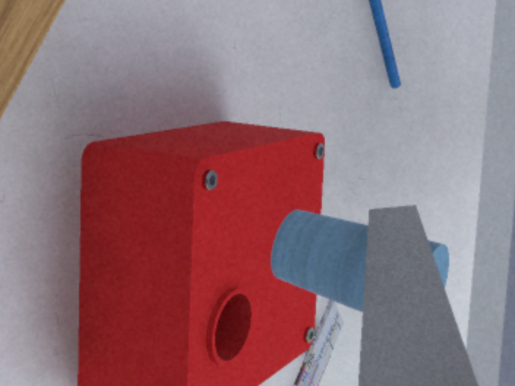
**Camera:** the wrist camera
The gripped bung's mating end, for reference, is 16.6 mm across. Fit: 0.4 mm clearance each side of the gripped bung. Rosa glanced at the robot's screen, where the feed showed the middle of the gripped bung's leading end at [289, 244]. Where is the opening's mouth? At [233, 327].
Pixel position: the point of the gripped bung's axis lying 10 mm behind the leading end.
[332, 257]

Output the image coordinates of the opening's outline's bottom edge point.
[225, 360]

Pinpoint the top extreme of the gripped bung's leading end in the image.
[300, 210]

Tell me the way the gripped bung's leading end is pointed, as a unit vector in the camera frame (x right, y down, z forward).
[-0.88, -0.21, 0.43]

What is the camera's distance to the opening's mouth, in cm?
22.0 cm

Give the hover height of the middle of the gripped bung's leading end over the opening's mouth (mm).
30

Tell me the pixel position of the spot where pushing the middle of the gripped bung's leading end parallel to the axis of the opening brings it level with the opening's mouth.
[171, 221]

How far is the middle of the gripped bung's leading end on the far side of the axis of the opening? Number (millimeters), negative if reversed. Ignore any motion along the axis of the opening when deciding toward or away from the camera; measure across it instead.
-39

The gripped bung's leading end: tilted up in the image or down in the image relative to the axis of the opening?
up

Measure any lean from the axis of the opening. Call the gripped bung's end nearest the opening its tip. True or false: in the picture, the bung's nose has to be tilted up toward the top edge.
False

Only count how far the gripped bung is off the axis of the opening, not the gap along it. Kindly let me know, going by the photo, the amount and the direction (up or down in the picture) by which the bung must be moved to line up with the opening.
Down, 21 mm
